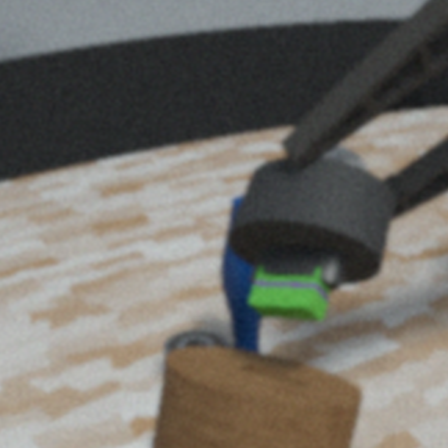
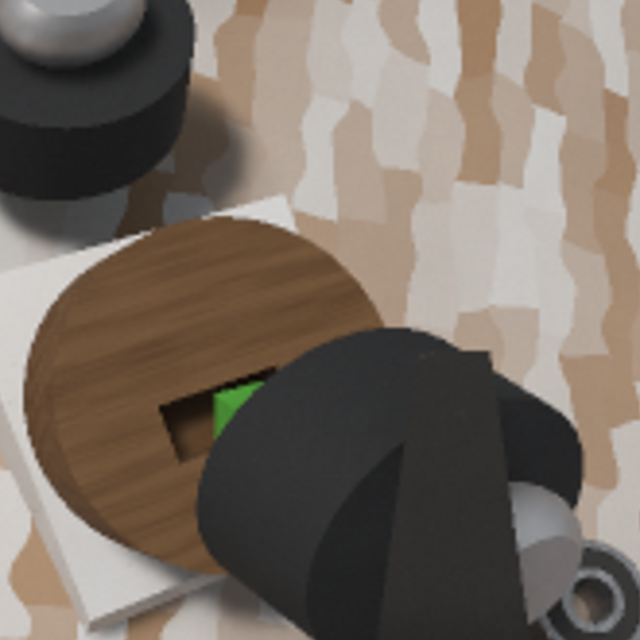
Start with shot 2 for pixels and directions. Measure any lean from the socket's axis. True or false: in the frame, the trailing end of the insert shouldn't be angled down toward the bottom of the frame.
True
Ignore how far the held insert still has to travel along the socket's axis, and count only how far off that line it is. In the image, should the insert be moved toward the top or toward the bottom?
Bottom
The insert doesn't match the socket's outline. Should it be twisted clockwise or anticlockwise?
anticlockwise
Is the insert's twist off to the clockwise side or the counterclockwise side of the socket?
clockwise
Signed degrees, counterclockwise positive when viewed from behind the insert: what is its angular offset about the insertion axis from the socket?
-8
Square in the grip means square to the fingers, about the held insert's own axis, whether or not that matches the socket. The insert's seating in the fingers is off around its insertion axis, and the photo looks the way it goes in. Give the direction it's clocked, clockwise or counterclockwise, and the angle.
clockwise, 8°
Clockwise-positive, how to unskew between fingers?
-8°
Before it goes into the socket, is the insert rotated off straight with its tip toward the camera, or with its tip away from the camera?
It's rotated with its tip toward the camera.
